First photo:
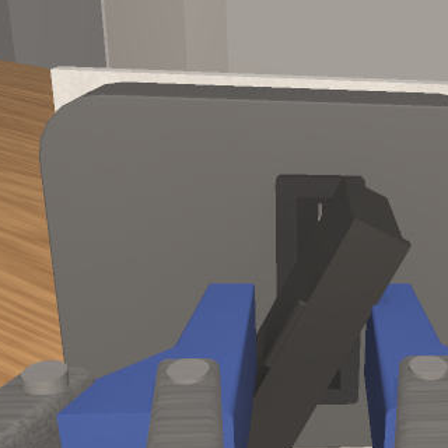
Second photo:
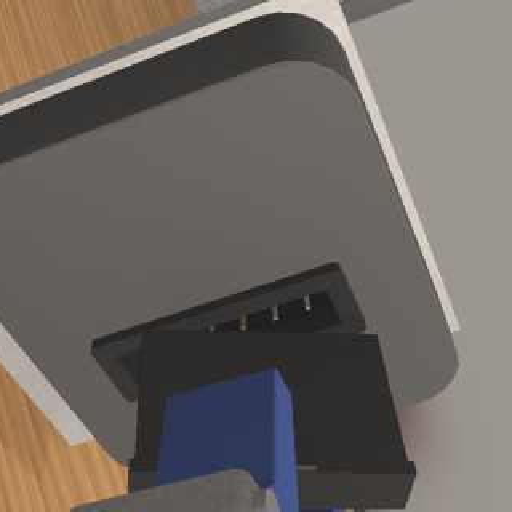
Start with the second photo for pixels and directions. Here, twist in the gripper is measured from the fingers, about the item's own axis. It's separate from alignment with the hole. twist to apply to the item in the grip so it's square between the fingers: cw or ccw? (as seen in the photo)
ccw

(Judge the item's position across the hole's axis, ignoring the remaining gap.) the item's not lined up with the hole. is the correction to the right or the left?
to the left

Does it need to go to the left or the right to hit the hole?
left

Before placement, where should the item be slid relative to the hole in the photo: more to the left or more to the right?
It should be slid more to the left.

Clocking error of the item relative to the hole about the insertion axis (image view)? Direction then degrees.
CW 27 deg

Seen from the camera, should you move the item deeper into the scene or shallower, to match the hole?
Deeper

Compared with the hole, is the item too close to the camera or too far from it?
Too close

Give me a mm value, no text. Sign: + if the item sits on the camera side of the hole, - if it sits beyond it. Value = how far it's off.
3.1
